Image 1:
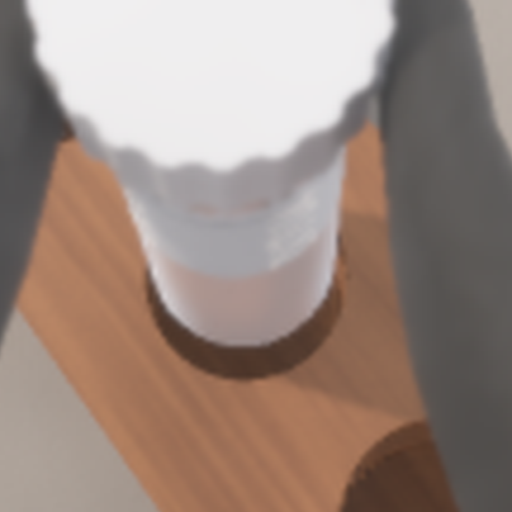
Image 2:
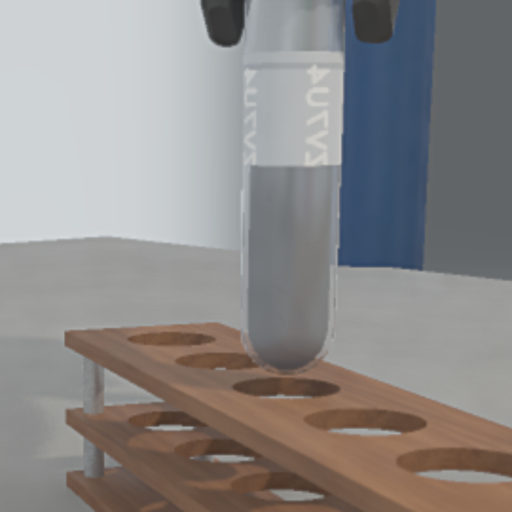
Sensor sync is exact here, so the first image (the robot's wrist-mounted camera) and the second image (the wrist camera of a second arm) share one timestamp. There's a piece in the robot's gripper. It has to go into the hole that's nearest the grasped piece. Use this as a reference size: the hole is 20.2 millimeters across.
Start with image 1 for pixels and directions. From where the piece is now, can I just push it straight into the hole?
Yes. It's lined up and straight, so guide it straight in.

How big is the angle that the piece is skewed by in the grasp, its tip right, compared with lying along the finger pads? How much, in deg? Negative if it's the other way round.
0.0

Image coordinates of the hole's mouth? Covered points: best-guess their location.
(246, 274)

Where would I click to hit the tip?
(245, 268)

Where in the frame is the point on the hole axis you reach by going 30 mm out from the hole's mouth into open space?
(237, 199)

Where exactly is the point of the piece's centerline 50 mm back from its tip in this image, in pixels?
(228, 122)

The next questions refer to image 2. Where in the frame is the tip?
(286, 373)

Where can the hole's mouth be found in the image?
(286, 387)

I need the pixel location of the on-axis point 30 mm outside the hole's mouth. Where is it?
(289, 226)

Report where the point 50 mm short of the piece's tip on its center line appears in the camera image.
(292, 98)

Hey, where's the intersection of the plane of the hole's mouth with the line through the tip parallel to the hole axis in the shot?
(286, 387)

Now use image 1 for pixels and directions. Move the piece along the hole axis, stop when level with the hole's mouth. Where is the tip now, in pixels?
(246, 274)

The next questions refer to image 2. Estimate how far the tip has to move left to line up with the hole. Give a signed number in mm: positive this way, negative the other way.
0.0
